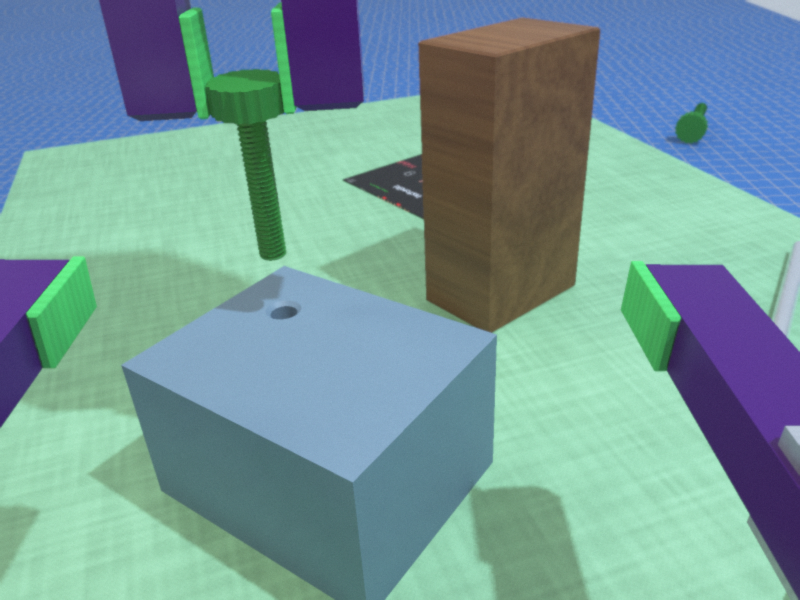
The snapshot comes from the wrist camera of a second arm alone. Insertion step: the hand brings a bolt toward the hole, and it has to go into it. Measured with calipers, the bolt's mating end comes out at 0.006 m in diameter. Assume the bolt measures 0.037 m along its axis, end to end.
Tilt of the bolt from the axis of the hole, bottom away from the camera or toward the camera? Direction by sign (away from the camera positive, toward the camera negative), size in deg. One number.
3
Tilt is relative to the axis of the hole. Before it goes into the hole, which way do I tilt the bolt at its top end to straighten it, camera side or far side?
Far side
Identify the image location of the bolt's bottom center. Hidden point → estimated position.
x=273, y=254
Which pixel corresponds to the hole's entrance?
x=283, y=309
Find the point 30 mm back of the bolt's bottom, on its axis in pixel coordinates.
x=250, y=118
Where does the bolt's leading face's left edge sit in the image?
x=259, y=256
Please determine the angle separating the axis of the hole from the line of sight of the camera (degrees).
59 deg
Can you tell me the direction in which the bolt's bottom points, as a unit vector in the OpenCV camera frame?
[0.04, 0.82, 0.57]
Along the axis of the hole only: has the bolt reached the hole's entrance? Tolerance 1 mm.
No
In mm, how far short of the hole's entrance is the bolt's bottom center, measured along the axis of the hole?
14.5 mm
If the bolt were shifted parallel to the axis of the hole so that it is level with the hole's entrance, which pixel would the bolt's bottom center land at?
x=282, y=311
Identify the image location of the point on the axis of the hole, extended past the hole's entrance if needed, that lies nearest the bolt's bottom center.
x=274, y=252
